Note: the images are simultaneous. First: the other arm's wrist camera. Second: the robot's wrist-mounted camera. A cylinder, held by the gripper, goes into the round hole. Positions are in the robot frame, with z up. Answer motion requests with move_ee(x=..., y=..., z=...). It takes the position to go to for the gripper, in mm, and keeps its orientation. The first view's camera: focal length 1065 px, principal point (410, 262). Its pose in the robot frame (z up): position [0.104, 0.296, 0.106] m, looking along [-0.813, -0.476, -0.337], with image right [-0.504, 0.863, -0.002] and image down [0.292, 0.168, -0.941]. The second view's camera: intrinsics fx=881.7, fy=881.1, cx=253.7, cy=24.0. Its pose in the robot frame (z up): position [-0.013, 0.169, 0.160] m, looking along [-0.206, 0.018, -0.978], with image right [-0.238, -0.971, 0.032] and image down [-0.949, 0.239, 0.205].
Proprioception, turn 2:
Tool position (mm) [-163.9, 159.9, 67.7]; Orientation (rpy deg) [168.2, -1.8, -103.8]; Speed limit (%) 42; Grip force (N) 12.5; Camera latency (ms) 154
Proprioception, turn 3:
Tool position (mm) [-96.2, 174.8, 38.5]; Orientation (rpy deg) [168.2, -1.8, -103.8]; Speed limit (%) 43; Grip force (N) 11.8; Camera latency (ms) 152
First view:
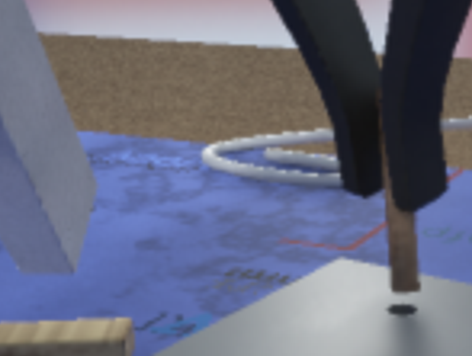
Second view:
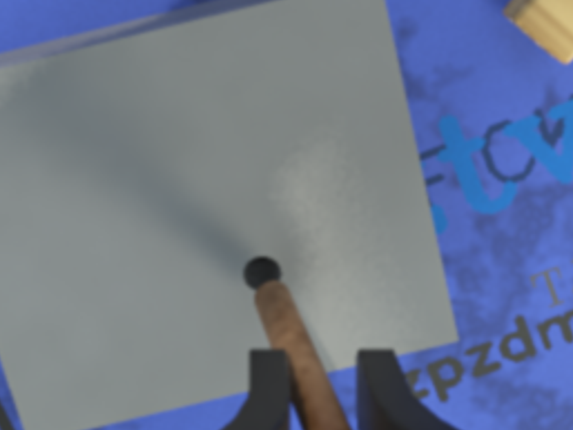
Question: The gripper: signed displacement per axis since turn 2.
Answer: [67.7, 14.9, -29.2]
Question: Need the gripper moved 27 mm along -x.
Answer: move_ee(x=-123.2, y=174.8, z=38.5)
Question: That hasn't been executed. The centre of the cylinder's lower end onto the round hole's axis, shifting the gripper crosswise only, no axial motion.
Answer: move_ee(x=-93.2, y=175.7, z=38.5)
